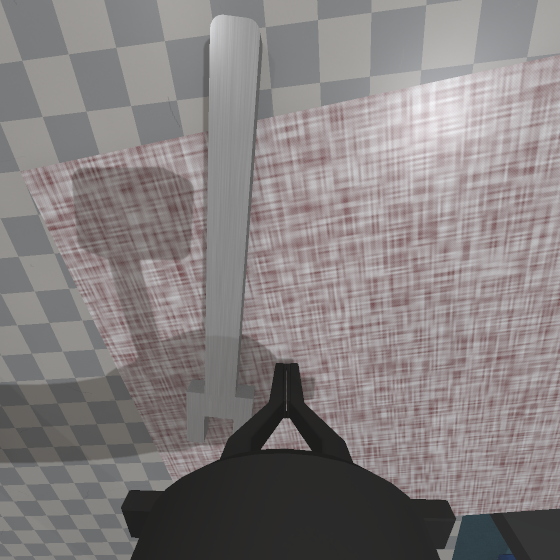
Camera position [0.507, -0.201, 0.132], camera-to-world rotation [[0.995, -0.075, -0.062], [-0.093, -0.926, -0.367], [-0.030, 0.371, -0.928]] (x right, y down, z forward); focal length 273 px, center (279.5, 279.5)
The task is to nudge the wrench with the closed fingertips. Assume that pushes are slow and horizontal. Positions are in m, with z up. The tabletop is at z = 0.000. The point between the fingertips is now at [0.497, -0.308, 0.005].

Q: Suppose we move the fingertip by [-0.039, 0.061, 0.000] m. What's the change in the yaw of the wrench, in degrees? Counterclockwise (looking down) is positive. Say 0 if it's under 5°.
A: 0
